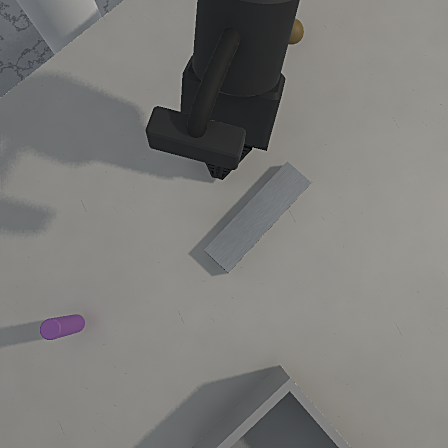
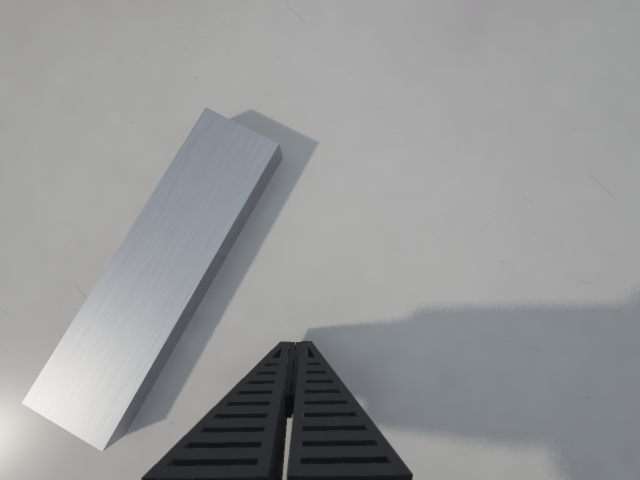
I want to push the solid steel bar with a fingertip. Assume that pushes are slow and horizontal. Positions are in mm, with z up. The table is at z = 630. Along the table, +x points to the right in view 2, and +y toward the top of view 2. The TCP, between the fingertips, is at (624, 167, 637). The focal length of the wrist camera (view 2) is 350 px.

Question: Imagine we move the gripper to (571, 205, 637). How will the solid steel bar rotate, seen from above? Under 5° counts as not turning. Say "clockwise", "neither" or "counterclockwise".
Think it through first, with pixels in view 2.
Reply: The push goes from (296, 352) to (163, 252).
In view 2, it goes mostly left.
The center of mass is at (166, 267).
The push's line passes above the center of mass.
Pushing left, above the center of mass, turns it counterclockwise.
Answer: counterclockwise

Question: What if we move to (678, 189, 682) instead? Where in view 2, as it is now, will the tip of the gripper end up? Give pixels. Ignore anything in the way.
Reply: (484, 291)

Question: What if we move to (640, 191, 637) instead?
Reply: (337, 289)

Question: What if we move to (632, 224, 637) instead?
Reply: (315, 207)
